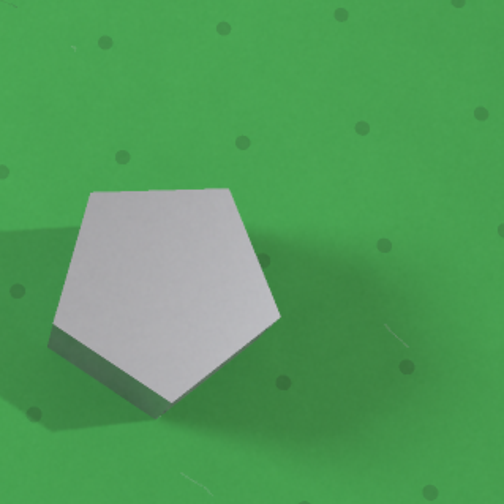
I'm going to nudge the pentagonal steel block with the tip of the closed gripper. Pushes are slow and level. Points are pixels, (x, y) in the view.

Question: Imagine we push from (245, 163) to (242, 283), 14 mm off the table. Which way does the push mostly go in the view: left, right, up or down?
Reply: down

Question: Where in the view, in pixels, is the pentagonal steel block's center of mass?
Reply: (157, 297)

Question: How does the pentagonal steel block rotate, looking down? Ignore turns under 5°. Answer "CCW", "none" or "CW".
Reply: CW
